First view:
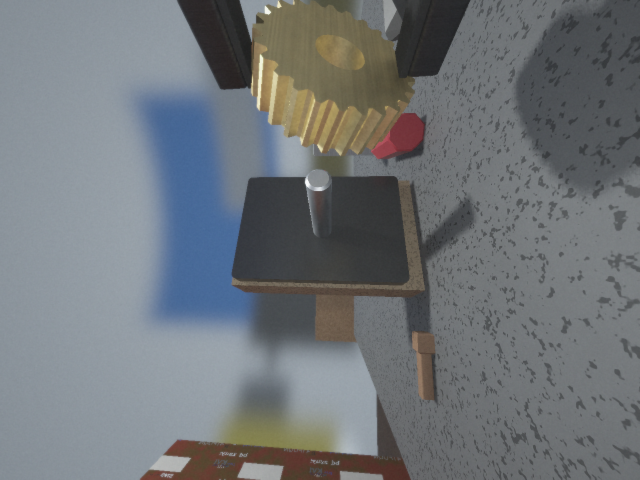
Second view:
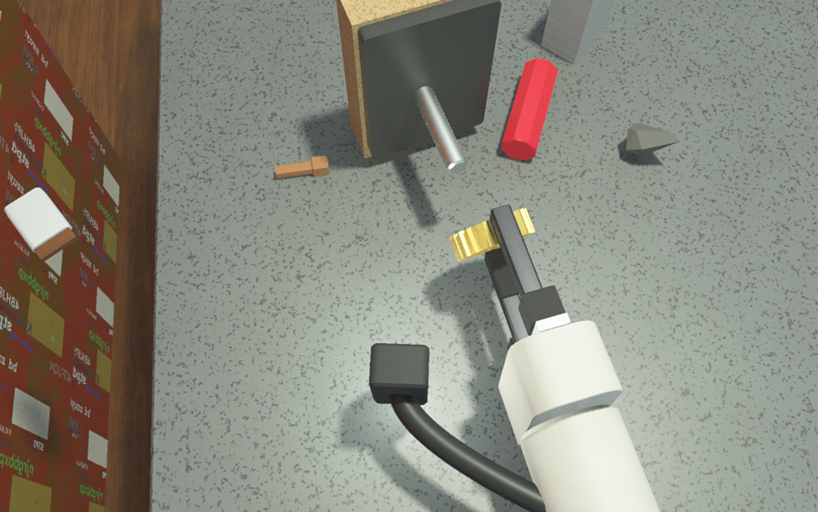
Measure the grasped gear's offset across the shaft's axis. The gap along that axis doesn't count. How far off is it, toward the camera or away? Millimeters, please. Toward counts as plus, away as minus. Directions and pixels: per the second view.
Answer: -4.8 mm
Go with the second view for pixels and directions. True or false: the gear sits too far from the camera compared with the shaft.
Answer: True
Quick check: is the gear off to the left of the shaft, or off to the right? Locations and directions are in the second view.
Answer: It's off to the right.
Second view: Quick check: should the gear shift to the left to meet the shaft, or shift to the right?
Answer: It should shift to the left.
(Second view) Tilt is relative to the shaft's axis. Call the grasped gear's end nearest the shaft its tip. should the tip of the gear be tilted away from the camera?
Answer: yes
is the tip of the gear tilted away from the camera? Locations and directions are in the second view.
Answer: no
